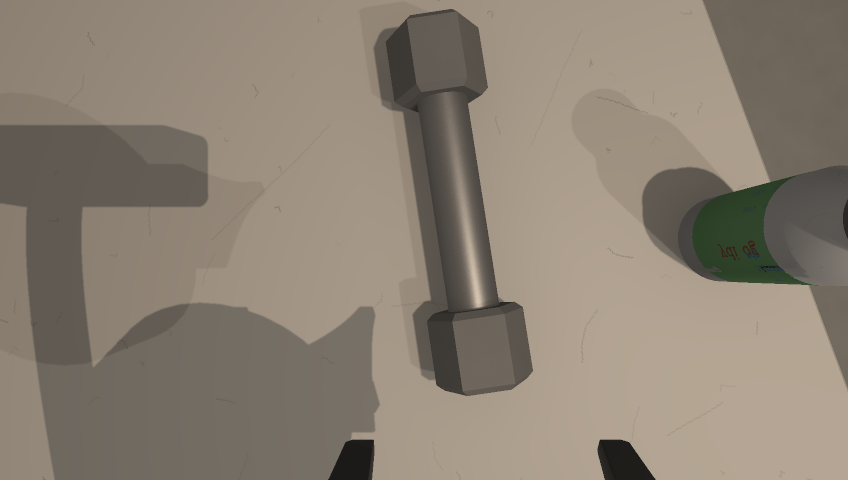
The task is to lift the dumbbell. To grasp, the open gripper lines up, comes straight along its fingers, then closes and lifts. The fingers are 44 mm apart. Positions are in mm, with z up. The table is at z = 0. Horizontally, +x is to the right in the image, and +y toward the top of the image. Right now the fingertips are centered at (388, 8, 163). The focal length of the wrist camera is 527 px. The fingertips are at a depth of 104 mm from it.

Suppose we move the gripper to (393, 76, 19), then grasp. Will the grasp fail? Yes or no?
No

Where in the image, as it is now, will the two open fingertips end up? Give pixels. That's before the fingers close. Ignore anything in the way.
(421, 200) and (513, 199)

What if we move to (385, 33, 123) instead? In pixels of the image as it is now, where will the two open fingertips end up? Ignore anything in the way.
(382, 303) and (542, 303)

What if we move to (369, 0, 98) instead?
(340, 402) and (477, 402)

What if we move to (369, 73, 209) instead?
(174, 12) and (550, 7)

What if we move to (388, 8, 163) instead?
(375, 444) and (599, 445)

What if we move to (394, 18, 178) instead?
(402, 417) and (663, 417)

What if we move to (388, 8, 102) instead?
(396, 380) and (537, 380)
